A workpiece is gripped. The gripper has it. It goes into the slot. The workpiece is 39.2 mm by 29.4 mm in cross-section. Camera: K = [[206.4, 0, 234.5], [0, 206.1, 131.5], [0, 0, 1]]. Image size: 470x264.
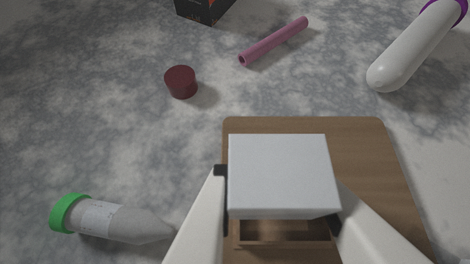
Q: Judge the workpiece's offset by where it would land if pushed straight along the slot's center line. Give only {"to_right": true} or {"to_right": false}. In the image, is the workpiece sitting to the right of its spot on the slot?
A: {"to_right": false}
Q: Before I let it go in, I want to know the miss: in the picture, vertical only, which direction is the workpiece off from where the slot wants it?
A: Up
